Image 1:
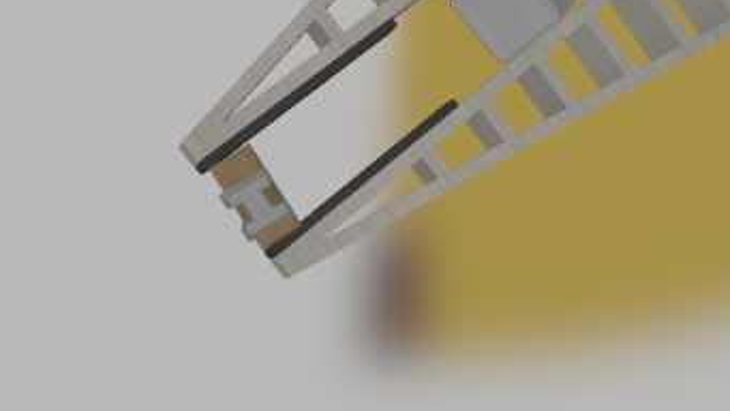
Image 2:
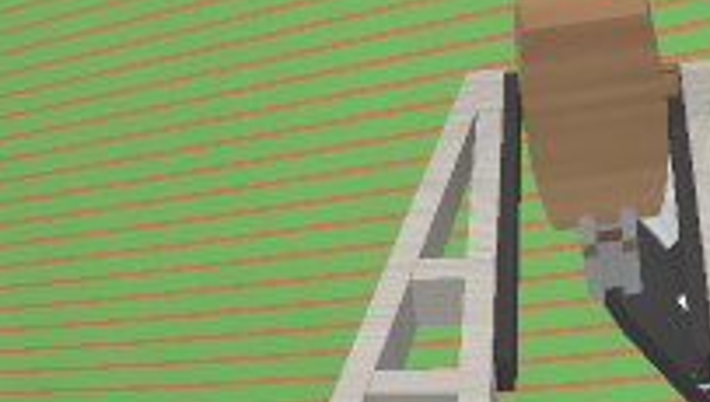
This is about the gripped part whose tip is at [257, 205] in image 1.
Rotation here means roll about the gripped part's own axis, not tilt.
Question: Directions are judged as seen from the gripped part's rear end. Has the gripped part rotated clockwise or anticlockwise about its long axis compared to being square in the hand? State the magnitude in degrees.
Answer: Anticlockwise, 6°
